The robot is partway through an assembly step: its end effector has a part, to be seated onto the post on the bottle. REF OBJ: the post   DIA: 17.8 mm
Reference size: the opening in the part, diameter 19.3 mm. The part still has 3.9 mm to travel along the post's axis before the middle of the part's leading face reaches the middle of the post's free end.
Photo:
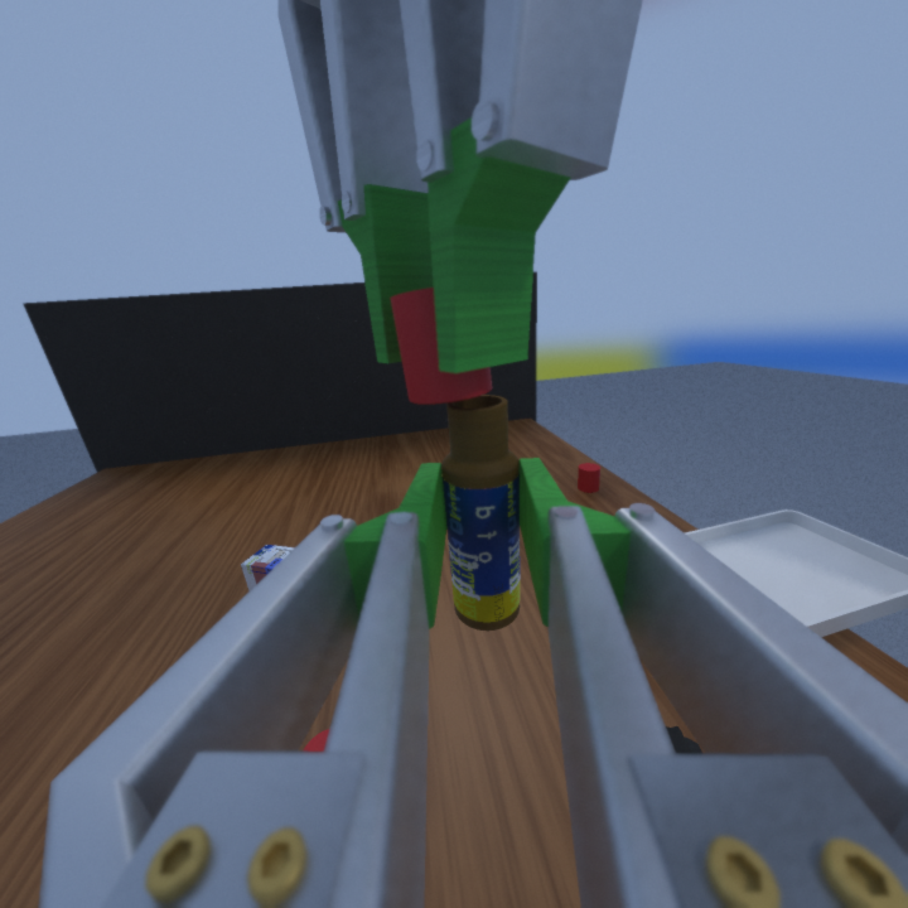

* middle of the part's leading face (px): [450, 394]
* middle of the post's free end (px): [476, 401]
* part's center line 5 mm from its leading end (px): [448, 376]
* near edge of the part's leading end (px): [449, 402]
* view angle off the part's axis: 80.1°
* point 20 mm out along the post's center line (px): [473, 330]
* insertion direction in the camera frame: [0.07, 0.92, 0.37]
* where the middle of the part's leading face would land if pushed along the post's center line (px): [451, 408]
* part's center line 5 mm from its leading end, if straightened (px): [449, 376]

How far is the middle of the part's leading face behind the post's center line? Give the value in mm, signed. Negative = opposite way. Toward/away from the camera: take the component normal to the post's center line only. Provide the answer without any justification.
-5.1

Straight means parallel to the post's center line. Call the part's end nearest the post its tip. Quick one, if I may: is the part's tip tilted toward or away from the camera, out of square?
Toward

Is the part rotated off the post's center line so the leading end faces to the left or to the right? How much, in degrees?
4.1° right
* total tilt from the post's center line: 4.9°
